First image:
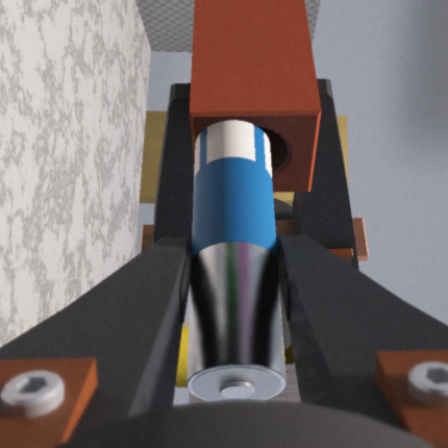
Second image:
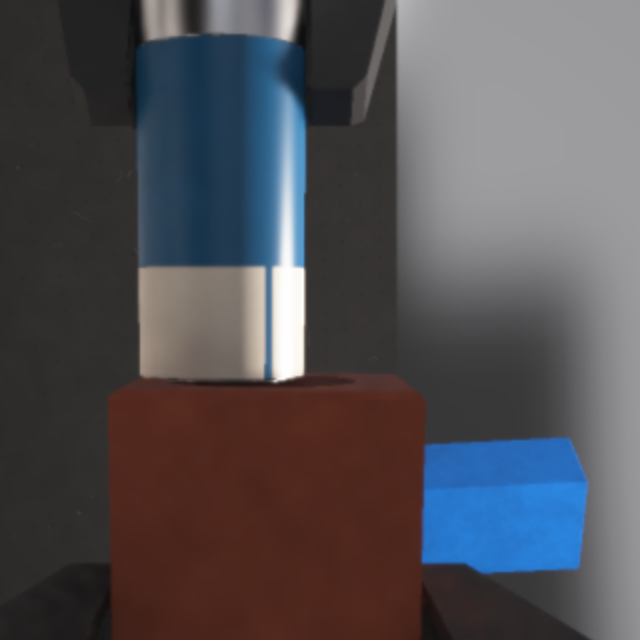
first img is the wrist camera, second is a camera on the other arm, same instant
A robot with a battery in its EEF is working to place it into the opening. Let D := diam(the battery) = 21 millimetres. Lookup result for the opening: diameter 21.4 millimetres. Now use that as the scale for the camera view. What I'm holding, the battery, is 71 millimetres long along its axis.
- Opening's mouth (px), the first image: [250, 155]
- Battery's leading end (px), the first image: [232, 146]
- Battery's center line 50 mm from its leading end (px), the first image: [235, 302]
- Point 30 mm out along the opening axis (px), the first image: [254, 241]
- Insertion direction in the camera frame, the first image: [-0.02, -0.77, 0.63]
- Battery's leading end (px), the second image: [221, 377]
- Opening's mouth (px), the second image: [261, 380]
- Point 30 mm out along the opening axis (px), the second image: [262, 134]
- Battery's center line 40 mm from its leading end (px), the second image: [220, 54]
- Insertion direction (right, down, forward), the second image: [0.00, 0.99, 0.15]
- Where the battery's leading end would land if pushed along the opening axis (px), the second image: [221, 378]
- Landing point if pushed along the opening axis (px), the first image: [232, 146]
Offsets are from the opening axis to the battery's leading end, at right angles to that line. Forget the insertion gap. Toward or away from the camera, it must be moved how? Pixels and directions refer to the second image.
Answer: Toward the camera
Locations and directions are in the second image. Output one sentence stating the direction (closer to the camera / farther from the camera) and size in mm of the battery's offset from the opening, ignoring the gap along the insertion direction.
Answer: The battery is 4.4 mm farther from the camera.
